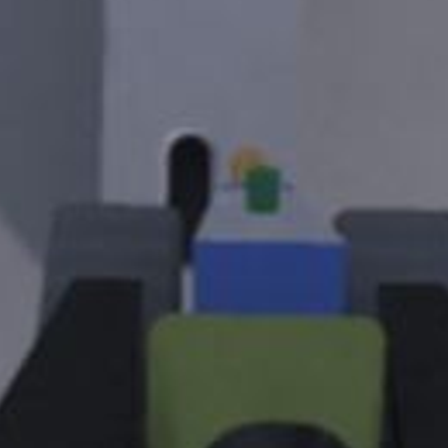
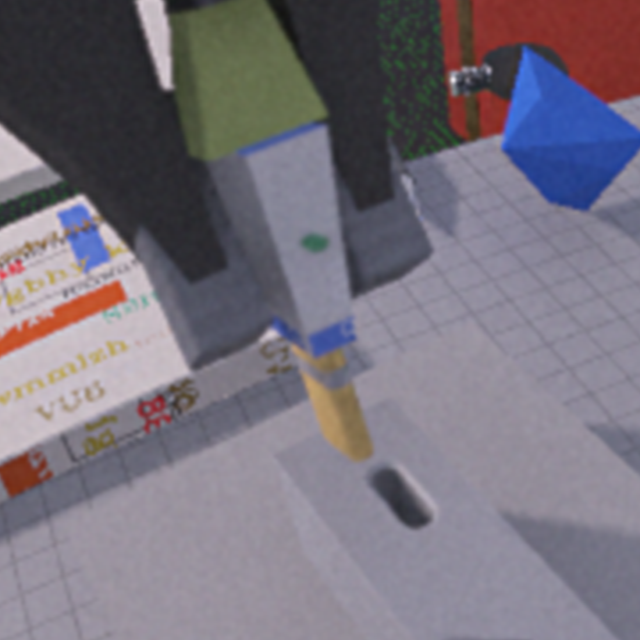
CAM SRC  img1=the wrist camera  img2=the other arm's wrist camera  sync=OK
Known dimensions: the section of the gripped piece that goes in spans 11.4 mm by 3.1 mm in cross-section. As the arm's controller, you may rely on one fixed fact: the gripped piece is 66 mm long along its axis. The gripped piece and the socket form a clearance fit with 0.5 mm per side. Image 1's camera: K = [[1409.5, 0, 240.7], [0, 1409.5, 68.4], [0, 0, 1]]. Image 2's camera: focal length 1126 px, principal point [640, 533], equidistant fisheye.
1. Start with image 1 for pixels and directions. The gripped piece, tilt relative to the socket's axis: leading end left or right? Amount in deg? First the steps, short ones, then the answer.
Leading end at [248, 209]
30 mm back along its center line: [258, 366]
If it were straight, that would be at [265, 227]
The difference has a component of 5.8 px left
At about 15.38 px/mm, that's 5.8 / 15.38 = 0.4 mm
Its tail end leans asin(0.4 / 30) = 1° that way, so its leading end points right
Answer: 1° right
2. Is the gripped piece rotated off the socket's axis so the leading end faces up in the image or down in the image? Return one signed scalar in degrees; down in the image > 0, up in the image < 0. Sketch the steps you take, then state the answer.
Leading end at [248, 209]
30 mm back along its center line: [258, 366]
If it were straight, that would be at [265, 227]
The difference has a component of 140.6 px down in the image
At about 15.52 px/mm, that's 140.6 / 15.52 = 9.1 mm
Its tail end leans asin(9.1 / 30) = 18° that way, so its leading end points up in the image
Answer: -18
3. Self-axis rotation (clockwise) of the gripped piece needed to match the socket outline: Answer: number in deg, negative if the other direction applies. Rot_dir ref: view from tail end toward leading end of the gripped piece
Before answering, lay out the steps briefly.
Across its leading end, its midline runs from [231, 209] to [265, 209]
Matched to the socket, that would run from [231, 209] to [265, 209]
So it's rolled about 0°
Answer: 0
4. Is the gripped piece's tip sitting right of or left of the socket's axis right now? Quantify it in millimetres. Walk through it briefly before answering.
Leading end at [248, 209], socket at [188, 199]
Gap along the axis ≈ 11.9 mm
Pushed straight in, it lands at [243, 204]
Its miss has a component of 55.4 px right
Scale that way ≈ 10.61 px/mm
Offset = 55.4 / 10.61 = 5.2 mm
Answer: 5.2 mm right
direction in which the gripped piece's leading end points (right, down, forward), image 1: [-0.02, -0.24, 0.97]
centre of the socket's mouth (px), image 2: [401, 494]
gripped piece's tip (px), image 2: [349, 444]
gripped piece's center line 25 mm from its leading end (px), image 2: [286, 253]
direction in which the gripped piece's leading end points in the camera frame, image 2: [0.17, 0.81, 0.56]
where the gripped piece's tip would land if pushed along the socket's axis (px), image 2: [365, 511]
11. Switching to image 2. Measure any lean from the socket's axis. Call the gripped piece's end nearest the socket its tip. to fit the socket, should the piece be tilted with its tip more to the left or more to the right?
left
